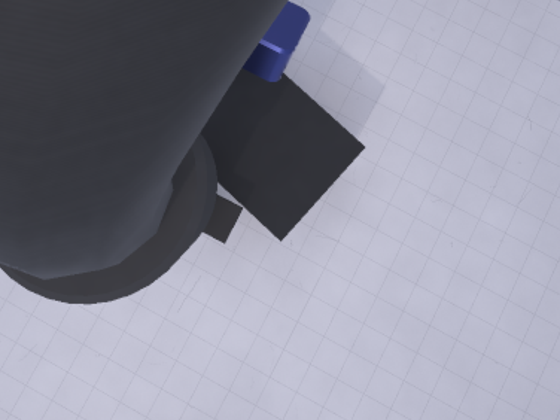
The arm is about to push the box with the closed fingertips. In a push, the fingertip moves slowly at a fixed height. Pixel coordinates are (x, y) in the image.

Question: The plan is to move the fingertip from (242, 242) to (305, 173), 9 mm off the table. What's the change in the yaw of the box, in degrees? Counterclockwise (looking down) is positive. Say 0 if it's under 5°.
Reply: 39
